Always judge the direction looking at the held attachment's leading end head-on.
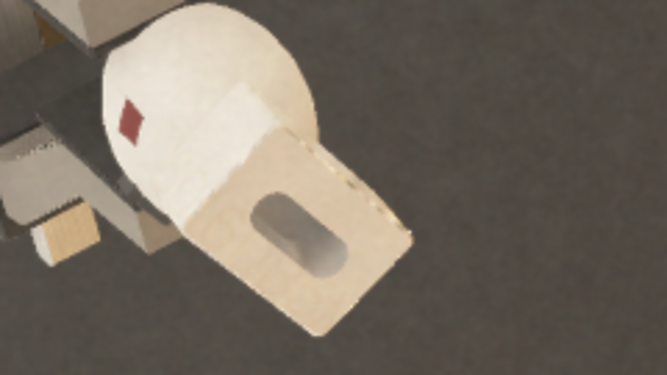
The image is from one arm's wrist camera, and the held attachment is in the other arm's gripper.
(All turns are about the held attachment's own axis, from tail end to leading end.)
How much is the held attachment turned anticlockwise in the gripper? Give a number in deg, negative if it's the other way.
31
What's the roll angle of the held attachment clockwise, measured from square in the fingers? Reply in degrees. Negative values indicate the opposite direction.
-31
